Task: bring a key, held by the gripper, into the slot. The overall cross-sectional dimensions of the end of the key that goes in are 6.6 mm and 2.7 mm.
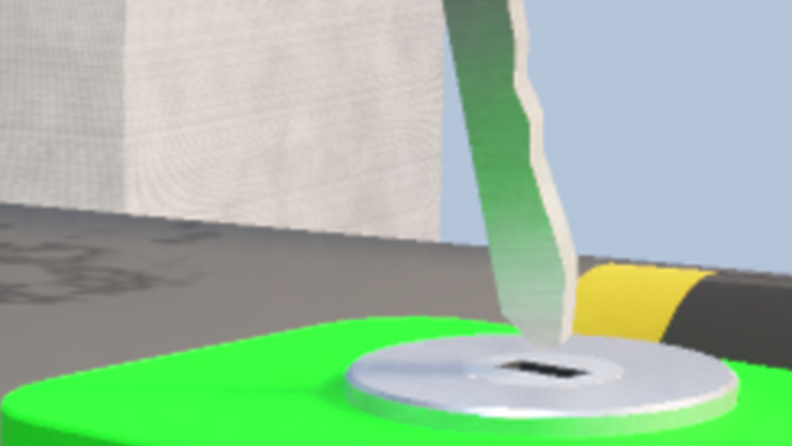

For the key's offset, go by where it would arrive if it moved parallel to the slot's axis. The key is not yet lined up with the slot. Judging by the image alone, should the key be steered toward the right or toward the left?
Toward the left

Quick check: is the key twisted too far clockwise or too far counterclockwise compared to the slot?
counterclockwise

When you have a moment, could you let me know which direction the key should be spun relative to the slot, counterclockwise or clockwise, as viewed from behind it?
Clockwise

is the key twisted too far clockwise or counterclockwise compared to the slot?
counterclockwise

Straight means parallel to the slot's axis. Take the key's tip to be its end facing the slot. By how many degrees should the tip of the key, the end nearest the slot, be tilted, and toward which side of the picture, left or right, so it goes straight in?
11.2° to the left

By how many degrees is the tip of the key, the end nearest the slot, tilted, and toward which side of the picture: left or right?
11.2° to the right

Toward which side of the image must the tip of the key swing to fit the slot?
Left

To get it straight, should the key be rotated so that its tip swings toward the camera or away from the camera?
Toward the camera

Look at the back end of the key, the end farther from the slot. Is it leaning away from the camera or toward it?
Toward it
